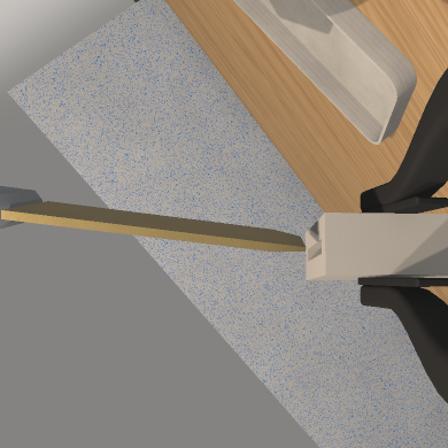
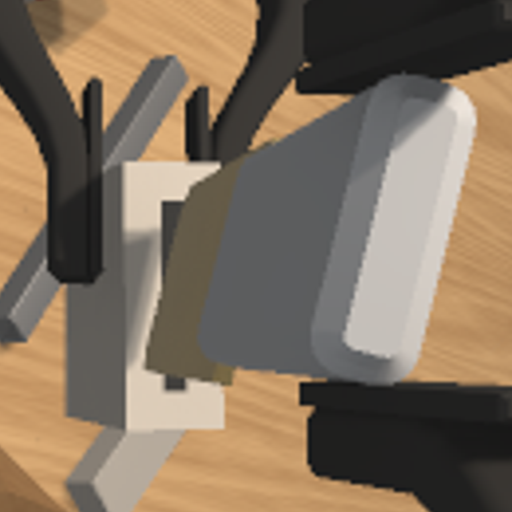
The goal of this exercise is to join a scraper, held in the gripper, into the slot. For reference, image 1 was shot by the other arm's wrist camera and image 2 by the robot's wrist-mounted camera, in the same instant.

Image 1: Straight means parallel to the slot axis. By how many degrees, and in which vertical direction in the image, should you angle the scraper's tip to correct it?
7° up
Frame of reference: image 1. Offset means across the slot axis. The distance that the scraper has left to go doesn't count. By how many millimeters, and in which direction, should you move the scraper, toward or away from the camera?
1.8 mm away from the camera
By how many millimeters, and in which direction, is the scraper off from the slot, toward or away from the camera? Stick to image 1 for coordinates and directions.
1.8 mm toward the camera
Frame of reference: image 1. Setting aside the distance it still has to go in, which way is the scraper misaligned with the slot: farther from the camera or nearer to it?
Nearer
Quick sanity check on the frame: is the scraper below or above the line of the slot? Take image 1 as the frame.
Above
